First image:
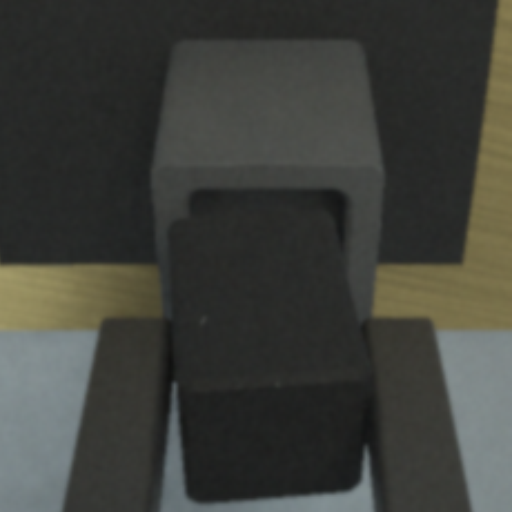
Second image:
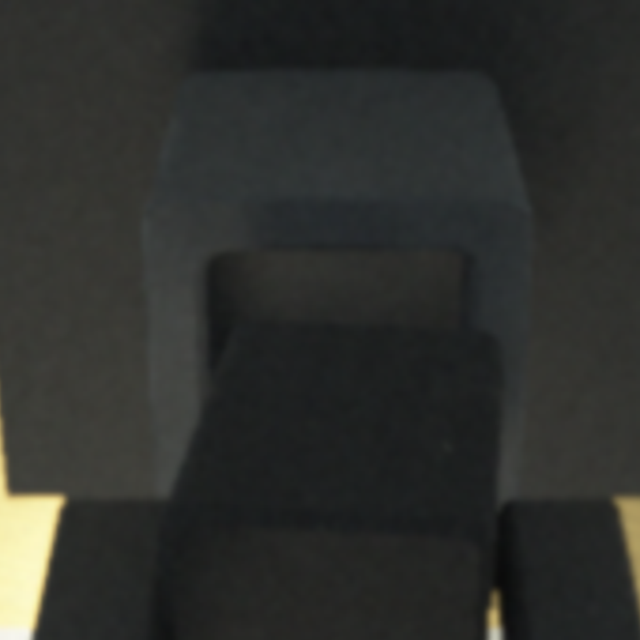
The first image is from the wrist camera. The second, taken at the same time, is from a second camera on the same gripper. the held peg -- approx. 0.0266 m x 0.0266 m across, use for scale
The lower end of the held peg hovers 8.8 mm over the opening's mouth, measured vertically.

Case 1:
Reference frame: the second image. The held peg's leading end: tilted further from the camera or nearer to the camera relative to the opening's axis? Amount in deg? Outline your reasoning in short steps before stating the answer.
If it were straight, the held peg would be seen about 28° from end-on
It's seen about 28° from end-on
Its tail end leans 28 - 28 = 0°
Final answer: 0°
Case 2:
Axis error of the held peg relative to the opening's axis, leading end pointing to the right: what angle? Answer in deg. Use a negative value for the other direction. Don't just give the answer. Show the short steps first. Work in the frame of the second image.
Leading end at x=366, y=442
30 mm back along its center line: x=334, y=607
If it were straight, that would be at x=371, y=610
The difference has a component of 36.9 px to the left
At about 11.86 px/mm, that's 36.9 / 11.86 = 3.1 mm
Its tail end leans asin(3.1 / 30) = 6° that way, so its leading end points to the right
Final answer: 6
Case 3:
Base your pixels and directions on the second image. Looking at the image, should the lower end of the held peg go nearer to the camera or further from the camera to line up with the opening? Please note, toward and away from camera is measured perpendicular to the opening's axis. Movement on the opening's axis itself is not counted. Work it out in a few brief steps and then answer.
The second image: leading end at x=366, y=442, opening at x=338, y=374
The first image: leading end at x=250, y=273, opening at x=267, y=255
Let g be the gap along the axis, d the offset away from the second image's camera, and s the offset to the right in the second image
s ≈ 2.8 mm
In the second image it looks 6.7 mm out along the axis: 0.44 g + 0.9 d - 0.02 s = 6.7
In the first image it looks 2.9 mm out along the axis: 0.62 g - 0.78 d + 0.01 s = 2.9
Solving: g = 8.7 mm, d = 3.2 mm
Final answer: nearer
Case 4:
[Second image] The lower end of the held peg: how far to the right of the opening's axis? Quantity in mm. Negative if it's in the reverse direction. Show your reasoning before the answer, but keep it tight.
Leading end at x=366, y=442, opening at x=338, y=374
Gap along the axis ≈ 8.8 mm
Pushed straight in, it lands at x=365, y=402
Its miss has a component of 26.9 px to the right
Scale that way ≈ 9.73 px/mm
Offset = 26.9 / 9.73 = 2.8 mm
Final answer: 2.8
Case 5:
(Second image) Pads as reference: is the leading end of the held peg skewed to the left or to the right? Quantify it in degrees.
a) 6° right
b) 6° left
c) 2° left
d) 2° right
a
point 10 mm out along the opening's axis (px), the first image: x=267, y=293
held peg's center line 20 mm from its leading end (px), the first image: x=262, y=357
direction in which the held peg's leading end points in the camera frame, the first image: [-0.10, -0.67, 0.74]
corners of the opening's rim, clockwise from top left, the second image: x=203, y=253, x=472, y=253, x=464, y=488, x=211, y=488
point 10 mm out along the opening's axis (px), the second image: x=337, y=419
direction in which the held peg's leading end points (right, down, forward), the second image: [0.10, -0.49, 0.87]
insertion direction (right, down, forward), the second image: [0.00, -0.49, 0.87]
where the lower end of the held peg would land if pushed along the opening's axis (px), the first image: x=251, y=241
